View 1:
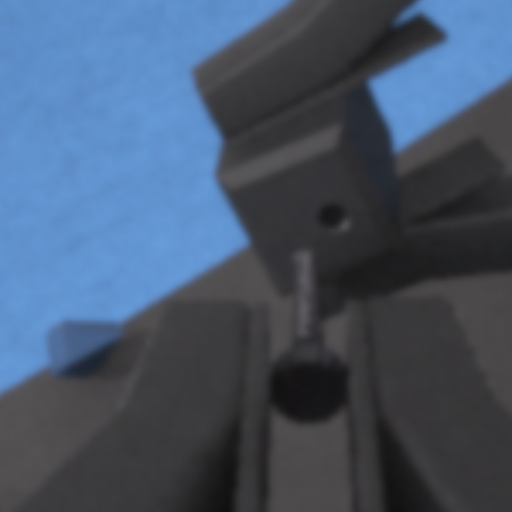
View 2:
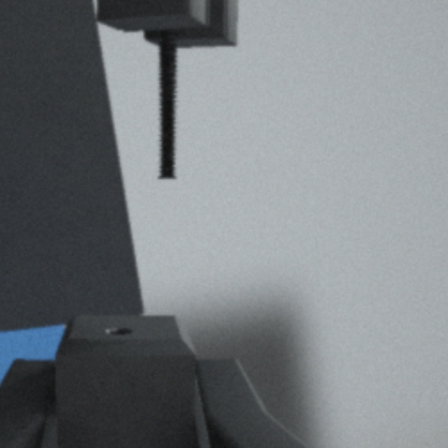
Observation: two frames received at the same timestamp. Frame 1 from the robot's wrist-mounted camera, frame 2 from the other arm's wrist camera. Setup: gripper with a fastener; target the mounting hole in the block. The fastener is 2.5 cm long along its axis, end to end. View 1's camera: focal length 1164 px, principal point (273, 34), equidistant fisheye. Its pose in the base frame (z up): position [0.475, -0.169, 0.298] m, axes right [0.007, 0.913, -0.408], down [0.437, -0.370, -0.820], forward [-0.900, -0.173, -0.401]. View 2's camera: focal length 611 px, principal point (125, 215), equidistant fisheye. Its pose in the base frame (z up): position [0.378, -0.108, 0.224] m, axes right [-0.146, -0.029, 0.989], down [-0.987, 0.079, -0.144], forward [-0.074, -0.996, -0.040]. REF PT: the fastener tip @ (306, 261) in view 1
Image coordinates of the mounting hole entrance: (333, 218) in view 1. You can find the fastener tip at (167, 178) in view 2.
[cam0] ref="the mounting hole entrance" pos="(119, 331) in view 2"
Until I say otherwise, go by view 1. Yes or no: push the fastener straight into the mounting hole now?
No. Shift the fastener 2.9 mm right and 6.3 mm away from the camera. Then slide it straight in.
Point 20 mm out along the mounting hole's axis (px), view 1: (332, 299)
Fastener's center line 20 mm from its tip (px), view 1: (308, 363)
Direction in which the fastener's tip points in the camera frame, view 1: [0.02, -0.29, 0.96]
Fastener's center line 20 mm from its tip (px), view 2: (168, 40)
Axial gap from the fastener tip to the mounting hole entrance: 22.5 mm
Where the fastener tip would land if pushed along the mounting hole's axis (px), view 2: (166, 331)
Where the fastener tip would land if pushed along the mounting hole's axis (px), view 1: (311, 172)
